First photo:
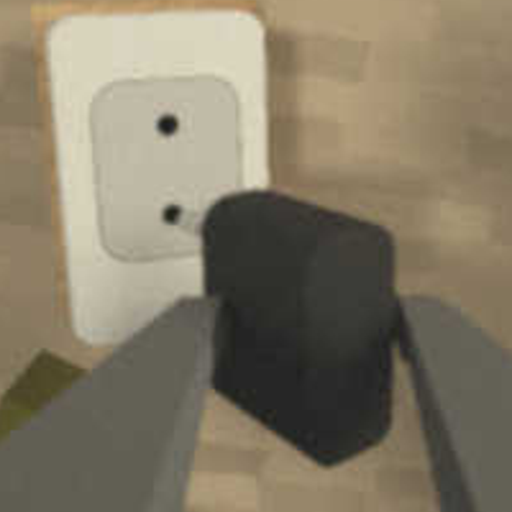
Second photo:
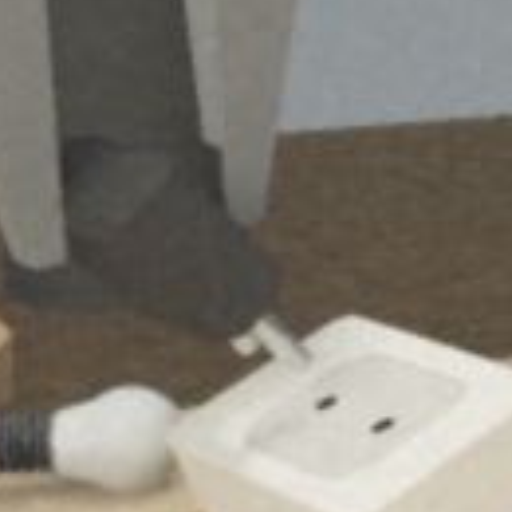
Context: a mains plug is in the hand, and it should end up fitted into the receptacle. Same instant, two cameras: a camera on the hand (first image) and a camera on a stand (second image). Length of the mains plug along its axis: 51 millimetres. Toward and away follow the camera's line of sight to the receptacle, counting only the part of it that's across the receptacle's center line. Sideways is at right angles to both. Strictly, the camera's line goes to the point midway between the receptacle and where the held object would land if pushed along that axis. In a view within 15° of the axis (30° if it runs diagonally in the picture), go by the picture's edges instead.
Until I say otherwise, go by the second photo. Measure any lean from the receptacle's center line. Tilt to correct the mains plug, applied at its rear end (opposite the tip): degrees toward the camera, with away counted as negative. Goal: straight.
-7.7°
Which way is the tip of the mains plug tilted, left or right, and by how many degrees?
Right, 18.4 degrees
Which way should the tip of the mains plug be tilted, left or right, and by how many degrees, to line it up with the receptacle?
Left, 18.4 degrees
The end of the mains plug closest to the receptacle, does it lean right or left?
It leans right.
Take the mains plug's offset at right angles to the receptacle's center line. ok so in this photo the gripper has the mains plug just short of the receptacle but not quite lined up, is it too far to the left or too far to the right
too far to the left
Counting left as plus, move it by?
-7.5 mm
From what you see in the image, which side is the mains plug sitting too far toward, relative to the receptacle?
The left
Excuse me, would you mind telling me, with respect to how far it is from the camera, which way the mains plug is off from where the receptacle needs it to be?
Too far from the camera
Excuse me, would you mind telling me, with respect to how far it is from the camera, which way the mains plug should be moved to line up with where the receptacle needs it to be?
Nearer the camera
